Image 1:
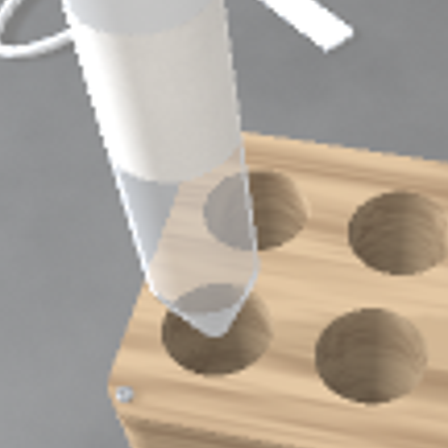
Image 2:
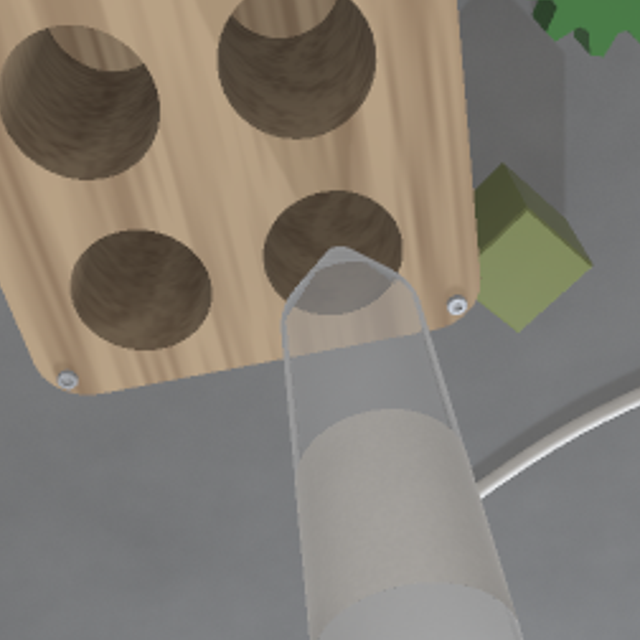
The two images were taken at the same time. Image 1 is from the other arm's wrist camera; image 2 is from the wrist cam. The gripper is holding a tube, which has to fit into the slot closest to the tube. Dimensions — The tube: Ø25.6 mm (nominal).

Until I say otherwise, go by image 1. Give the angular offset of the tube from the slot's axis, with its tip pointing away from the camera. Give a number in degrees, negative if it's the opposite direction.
0
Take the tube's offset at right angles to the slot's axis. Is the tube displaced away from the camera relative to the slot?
No
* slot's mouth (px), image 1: [217, 328]
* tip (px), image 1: [215, 326]
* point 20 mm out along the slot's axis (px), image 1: [207, 279]
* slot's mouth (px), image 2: [333, 255]
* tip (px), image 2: [339, 260]
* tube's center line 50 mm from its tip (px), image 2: [370, 416]
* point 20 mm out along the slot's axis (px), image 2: [343, 308]
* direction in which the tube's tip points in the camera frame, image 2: [-0.09, -0.61, 0.79]
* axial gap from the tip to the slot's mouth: 2 mm
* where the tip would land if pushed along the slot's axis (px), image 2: [338, 254]
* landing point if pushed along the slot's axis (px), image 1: [216, 331]
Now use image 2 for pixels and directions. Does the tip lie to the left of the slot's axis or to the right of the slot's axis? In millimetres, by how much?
right, 1 mm
